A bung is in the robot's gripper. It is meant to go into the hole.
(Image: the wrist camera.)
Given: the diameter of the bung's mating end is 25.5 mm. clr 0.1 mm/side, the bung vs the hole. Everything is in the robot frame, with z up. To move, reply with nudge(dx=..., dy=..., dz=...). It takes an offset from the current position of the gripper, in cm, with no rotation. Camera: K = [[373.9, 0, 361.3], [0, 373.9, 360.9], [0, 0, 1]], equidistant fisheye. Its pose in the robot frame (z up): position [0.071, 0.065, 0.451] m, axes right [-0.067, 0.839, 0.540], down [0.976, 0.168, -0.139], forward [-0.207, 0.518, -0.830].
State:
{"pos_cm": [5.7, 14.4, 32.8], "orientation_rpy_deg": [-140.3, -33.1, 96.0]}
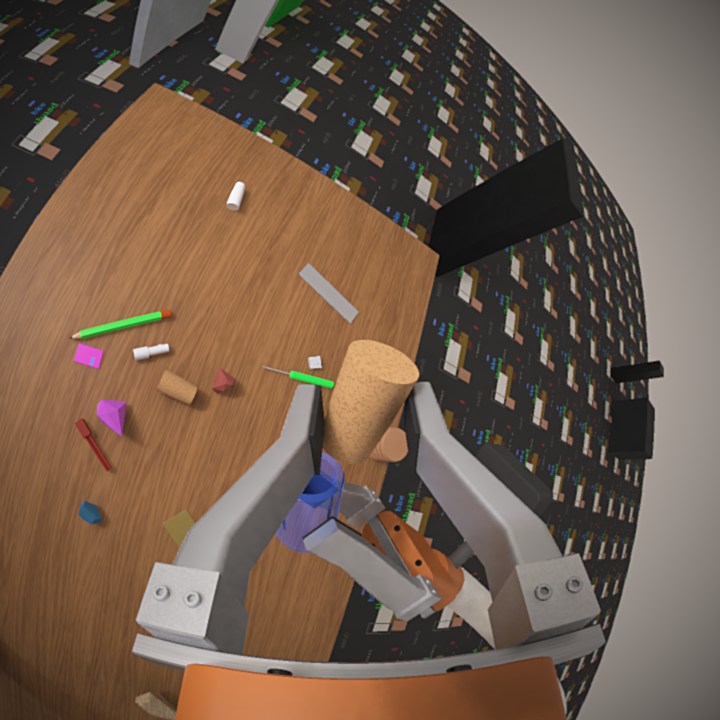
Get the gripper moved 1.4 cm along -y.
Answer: nudge(dx=0.0, dy=-1.4, dz=0.0)

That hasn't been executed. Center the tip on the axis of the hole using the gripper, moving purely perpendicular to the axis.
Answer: nudge(dx=-0.6, dy=-1.0, dz=-1.1)
